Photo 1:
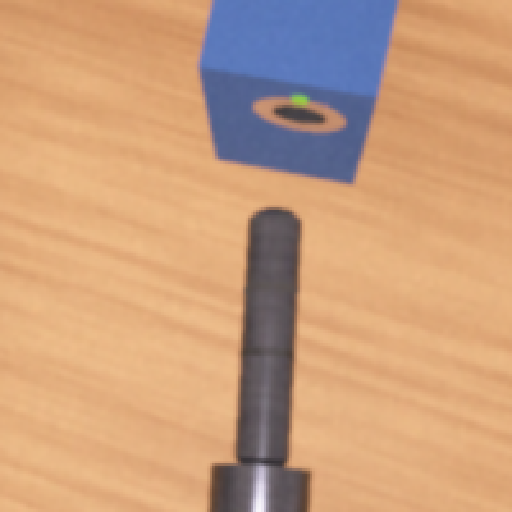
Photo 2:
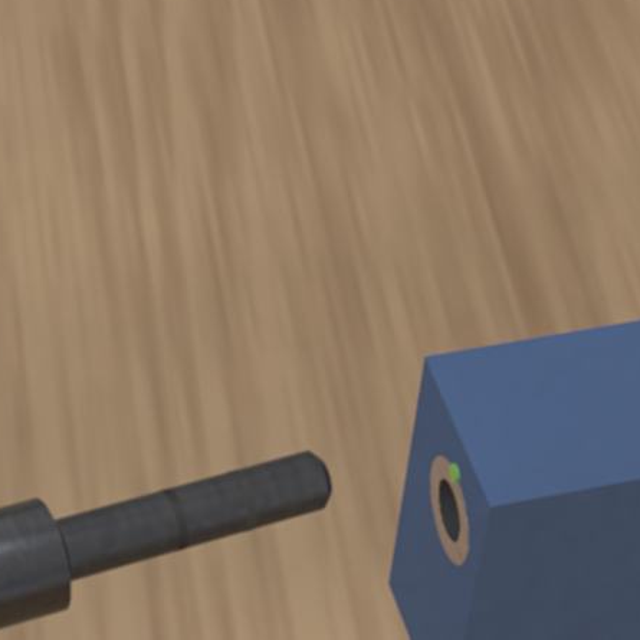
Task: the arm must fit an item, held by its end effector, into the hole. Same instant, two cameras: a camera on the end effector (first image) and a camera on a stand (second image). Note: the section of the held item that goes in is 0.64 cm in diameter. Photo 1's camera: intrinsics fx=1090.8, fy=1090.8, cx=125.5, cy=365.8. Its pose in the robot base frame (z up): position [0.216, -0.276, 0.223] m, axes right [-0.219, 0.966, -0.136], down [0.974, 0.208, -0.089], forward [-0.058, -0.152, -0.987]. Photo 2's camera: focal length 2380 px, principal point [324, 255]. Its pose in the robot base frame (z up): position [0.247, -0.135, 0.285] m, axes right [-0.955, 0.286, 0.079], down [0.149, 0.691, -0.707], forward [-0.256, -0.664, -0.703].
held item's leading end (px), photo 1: [275, 213]
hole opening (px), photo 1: [299, 115]
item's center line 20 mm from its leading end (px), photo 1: [266, 381]
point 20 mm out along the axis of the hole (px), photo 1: [265, 267]
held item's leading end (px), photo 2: [322, 477]
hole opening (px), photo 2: [449, 510]
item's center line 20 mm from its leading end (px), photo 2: [143, 527]
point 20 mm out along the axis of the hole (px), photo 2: [271, 543]
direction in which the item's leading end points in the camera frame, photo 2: [0.89, -0.21, 0.40]
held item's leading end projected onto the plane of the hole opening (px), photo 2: [460, 452]
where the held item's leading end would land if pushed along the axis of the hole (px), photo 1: [302, 89]
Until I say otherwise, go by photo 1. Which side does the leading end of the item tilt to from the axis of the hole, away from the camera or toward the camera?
away
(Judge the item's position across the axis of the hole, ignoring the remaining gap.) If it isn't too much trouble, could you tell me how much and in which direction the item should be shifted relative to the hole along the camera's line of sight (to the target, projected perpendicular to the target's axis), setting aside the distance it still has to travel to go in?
9.8 mm away from the camera
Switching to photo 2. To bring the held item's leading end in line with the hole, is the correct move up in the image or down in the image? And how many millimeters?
5.8 mm down
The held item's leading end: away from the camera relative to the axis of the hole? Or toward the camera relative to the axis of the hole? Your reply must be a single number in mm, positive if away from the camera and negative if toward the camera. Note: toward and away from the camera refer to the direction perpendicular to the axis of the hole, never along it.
-7.9
